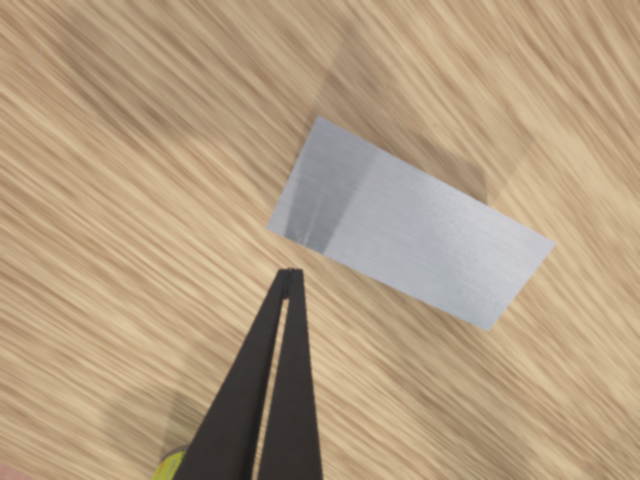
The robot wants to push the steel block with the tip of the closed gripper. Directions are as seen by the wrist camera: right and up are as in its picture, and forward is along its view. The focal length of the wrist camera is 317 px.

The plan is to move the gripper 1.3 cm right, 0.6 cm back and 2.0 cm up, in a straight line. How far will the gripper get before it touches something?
About 1.3 cm

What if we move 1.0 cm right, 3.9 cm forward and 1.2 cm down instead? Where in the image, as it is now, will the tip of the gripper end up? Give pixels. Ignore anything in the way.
(315, 287)

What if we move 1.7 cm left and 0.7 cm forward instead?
(252, 270)

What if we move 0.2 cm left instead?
(286, 272)

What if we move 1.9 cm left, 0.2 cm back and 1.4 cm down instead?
(244, 307)

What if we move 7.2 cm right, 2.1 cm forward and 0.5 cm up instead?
(446, 257)

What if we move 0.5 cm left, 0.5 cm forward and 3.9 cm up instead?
(281, 179)

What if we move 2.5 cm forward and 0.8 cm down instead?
(295, 283)
